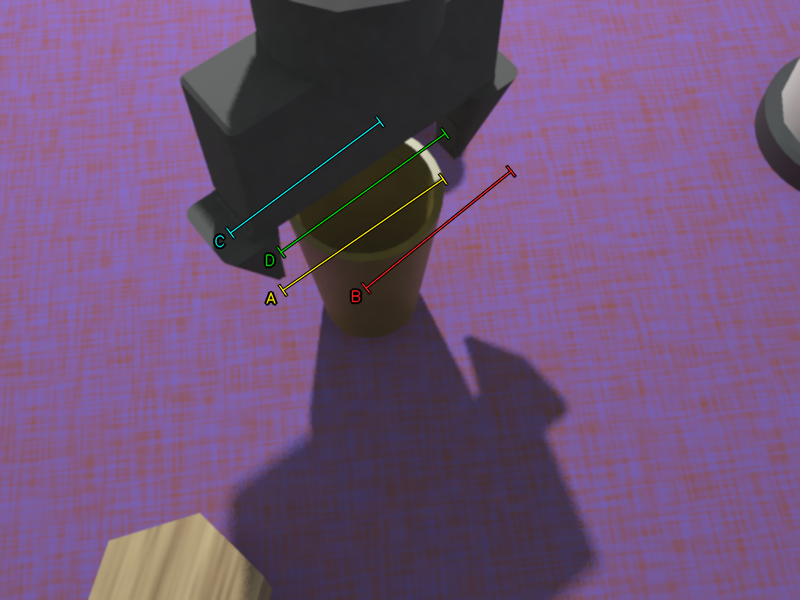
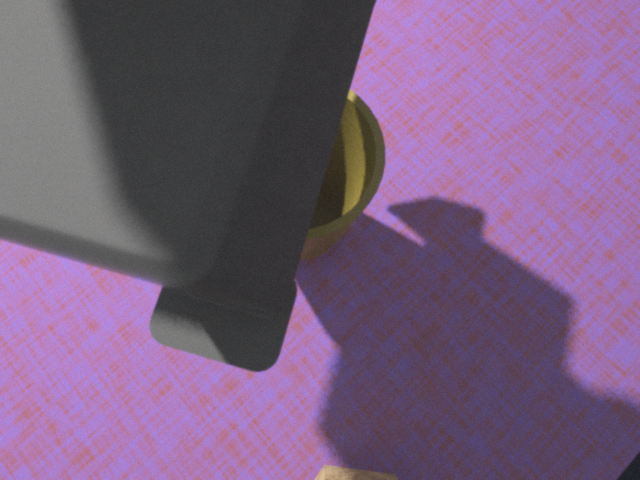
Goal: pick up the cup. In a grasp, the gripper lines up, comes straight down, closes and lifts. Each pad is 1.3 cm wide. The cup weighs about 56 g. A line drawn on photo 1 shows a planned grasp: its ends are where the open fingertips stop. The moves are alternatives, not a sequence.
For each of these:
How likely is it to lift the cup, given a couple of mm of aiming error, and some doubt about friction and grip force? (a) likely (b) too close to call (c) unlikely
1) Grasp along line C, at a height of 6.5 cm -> c
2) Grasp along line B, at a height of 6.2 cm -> c
